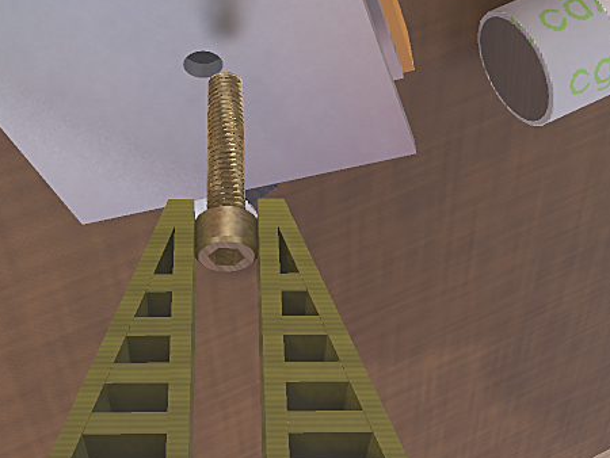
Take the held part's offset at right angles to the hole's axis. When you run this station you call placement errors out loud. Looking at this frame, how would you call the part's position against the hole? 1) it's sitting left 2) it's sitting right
2

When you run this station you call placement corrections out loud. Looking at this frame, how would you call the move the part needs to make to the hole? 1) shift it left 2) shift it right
1

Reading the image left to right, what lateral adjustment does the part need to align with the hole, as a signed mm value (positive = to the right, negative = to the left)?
-3.1 mm

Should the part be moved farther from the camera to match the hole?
Yes

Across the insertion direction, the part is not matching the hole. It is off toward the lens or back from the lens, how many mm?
Toward the lens, 2.0 mm.

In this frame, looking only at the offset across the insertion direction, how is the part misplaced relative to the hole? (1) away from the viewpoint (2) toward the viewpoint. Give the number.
2
